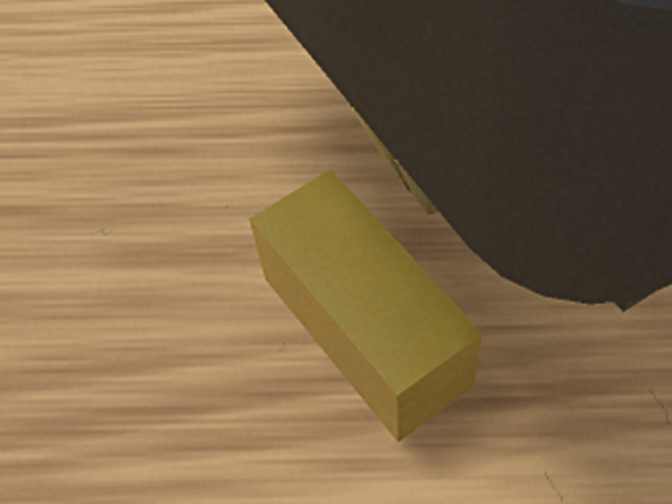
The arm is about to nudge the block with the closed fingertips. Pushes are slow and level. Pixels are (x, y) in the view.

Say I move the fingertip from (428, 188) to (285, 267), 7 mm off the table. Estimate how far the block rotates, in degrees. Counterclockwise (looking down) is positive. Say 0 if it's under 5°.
52
